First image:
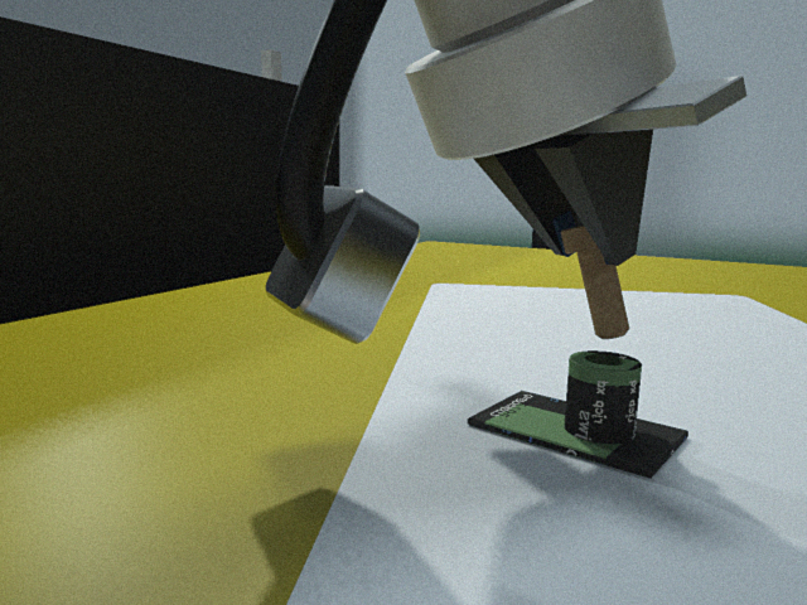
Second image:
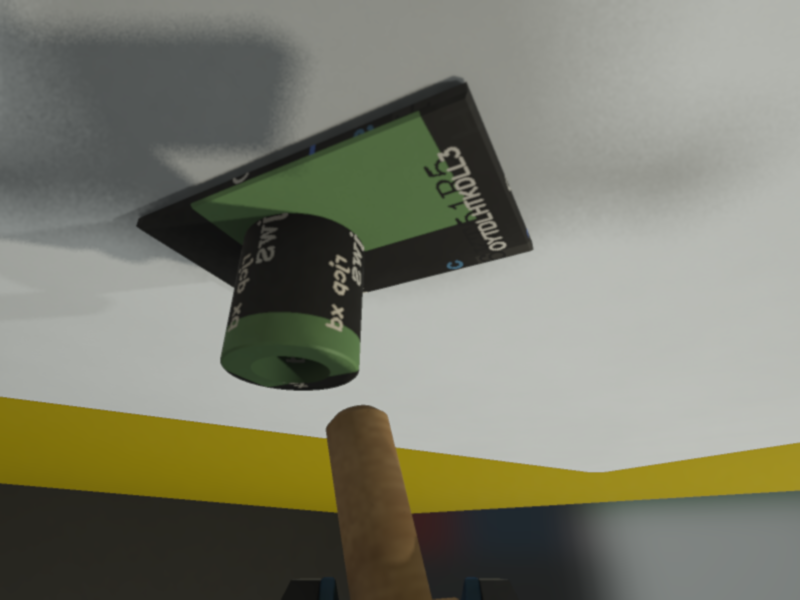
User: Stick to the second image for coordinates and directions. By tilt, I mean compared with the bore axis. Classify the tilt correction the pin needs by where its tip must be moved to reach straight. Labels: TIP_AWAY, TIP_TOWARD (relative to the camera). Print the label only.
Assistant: TIP_TOWARD

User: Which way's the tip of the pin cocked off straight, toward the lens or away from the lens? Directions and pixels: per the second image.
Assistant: Away

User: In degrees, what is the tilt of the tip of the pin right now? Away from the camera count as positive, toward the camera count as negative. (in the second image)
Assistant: +12°

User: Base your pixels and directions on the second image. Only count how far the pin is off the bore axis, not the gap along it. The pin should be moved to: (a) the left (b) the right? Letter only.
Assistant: a

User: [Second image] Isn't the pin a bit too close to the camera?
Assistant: No

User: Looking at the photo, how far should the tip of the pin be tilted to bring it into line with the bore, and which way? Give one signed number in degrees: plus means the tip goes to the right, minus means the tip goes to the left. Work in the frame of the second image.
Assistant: 12°
